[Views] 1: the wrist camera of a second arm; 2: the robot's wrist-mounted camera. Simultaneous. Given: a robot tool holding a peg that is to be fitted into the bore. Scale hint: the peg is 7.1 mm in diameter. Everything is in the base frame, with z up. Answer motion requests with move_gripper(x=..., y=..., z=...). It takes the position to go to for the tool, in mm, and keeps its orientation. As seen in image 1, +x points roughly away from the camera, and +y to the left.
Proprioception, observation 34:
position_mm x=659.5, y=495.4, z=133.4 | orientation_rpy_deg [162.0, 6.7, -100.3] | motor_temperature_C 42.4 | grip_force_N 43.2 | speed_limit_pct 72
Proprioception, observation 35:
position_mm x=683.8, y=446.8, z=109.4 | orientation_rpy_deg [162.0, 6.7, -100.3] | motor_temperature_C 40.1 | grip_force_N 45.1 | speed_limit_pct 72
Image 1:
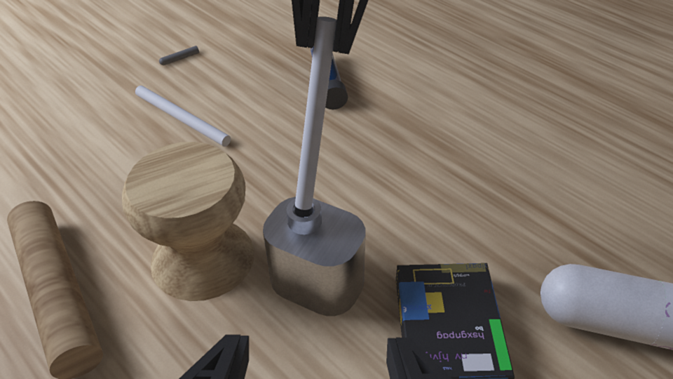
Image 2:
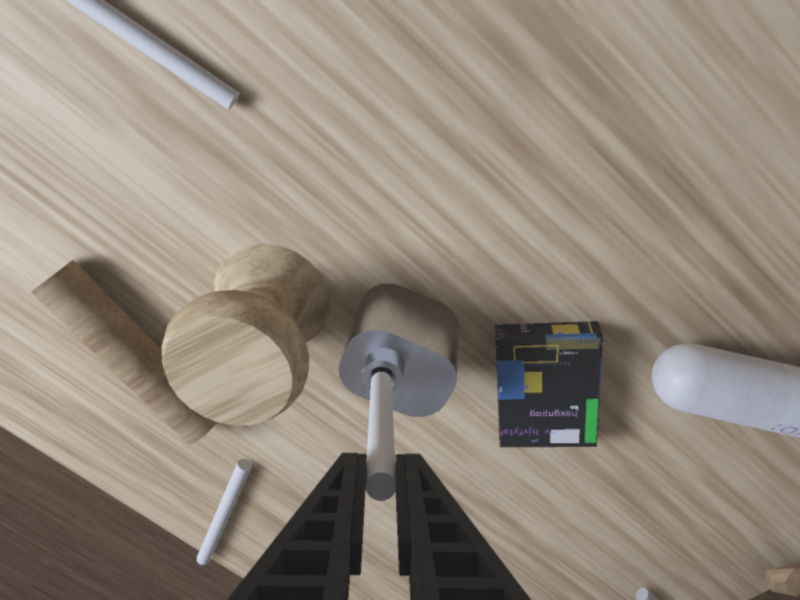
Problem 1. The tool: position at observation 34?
x=659.5, y=495.4, z=133.4
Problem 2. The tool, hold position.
move_gripper(x=683.8, y=446.8, z=109.4)
